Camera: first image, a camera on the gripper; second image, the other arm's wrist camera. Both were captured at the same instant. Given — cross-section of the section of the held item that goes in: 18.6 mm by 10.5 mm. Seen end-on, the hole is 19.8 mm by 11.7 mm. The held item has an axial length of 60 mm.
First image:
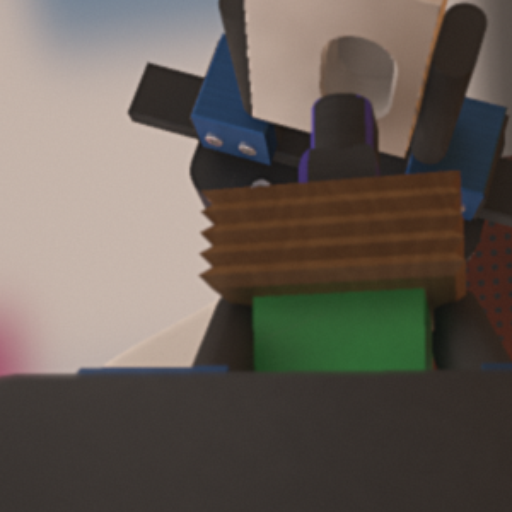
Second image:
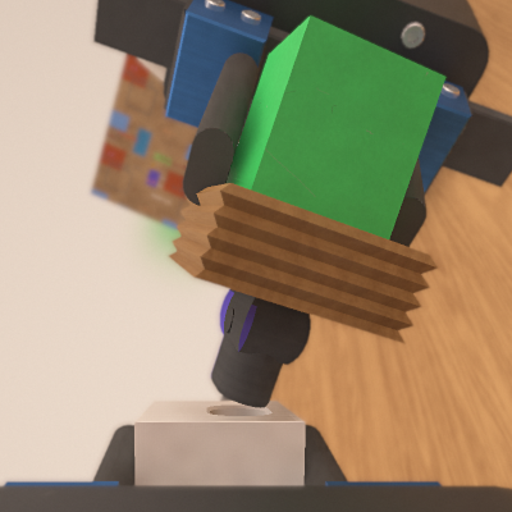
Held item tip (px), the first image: (345, 117)
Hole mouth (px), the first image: (357, 81)
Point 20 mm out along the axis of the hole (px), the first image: (322, 176)
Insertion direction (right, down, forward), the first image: [0.30, -0.86, 0.41]
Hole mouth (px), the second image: (238, 410)
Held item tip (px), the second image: (237, 391)
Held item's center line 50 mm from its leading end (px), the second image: (328, 128)
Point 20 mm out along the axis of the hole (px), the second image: (239, 313)
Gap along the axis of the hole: 4.2 mm
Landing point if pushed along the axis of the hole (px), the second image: (237, 412)
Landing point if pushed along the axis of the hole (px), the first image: (352, 98)
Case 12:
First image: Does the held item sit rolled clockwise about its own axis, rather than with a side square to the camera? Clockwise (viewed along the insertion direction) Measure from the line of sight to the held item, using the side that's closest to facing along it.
No
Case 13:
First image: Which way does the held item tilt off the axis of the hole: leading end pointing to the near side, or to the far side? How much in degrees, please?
Near side, 7.3 degrees
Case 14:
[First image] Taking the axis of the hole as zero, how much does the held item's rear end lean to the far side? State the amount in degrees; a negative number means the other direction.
7.3
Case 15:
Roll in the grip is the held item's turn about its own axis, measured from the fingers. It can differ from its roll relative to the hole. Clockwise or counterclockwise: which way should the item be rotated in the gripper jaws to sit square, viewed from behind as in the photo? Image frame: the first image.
Clockwise
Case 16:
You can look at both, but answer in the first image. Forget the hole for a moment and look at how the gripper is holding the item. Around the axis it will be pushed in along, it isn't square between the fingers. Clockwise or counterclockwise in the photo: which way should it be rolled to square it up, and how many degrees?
clockwise, 9.5 degrees
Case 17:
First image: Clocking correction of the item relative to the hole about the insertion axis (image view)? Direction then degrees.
CW 10.9 deg
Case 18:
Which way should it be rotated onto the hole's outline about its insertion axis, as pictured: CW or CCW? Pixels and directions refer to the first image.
CW
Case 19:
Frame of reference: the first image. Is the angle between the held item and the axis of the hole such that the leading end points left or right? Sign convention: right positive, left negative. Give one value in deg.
-18.8
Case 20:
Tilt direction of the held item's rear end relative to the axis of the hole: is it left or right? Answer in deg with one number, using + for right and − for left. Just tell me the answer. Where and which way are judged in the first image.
18.8
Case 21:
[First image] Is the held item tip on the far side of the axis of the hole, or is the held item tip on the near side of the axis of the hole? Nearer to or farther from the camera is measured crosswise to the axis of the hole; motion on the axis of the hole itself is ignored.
Far side
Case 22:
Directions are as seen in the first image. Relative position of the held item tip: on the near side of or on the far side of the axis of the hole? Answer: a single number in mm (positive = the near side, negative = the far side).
-4.9
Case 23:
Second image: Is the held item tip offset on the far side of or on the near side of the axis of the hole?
Near side
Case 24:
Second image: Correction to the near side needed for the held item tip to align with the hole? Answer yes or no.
No
